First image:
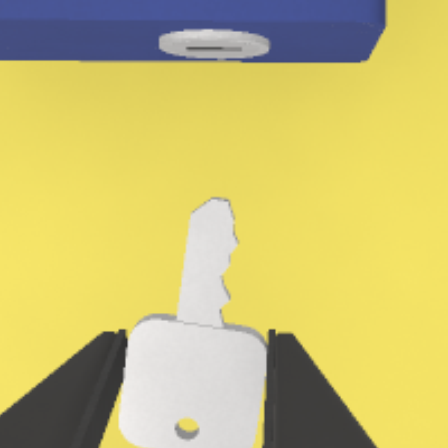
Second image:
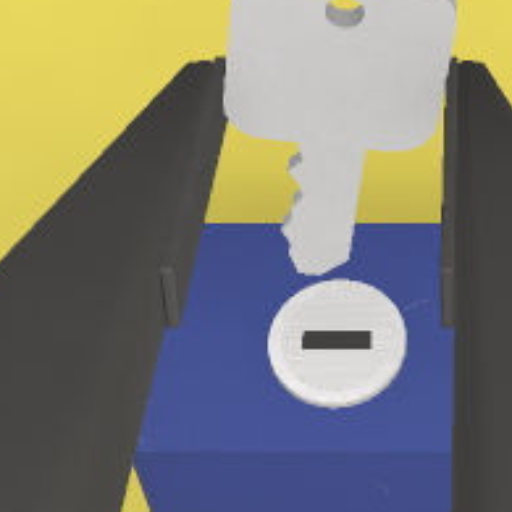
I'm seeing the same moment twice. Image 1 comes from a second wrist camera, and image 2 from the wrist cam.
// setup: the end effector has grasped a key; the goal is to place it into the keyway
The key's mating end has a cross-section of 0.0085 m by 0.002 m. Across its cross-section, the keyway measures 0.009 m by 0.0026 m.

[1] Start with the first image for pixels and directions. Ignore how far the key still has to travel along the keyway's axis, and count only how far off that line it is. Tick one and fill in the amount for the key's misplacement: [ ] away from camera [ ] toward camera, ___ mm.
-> Toward camera, 4 mm
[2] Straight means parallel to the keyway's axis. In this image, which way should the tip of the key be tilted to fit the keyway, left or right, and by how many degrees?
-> Left, 8 degrees
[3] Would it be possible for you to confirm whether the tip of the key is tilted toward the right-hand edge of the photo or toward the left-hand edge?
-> It is tilted toward the right-hand edge.
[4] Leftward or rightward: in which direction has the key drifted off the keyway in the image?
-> Rightward
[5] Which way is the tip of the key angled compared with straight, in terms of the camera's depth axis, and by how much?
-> Toward the camera, 13°
